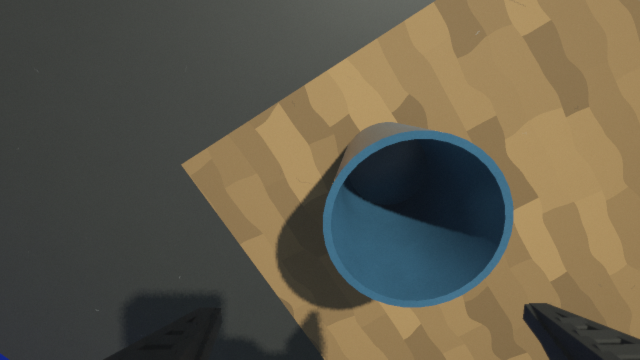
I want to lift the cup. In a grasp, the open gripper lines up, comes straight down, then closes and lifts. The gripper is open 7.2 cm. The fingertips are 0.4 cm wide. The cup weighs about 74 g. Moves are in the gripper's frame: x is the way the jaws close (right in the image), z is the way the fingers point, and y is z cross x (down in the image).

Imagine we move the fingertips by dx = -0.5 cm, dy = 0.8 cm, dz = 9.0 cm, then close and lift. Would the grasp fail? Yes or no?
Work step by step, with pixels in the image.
Open fingertips: (257, 214) and (421, 211)
Their height above the table: 9.3 cm
Way in: clear.
The fingers overlap it by 0.6 cm from their tips.
Width at the pads: 0.4 cm
Once gripped, the pads press on it about 5° from head-on.
Weight: about 74 g
Center of mass: (398, 187), 3.8 cm horizontally from the middle of where it's gripped
The pads can hold that.
Answer: No

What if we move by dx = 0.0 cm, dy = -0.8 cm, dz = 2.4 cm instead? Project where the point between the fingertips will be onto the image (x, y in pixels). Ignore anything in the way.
(363, 239)
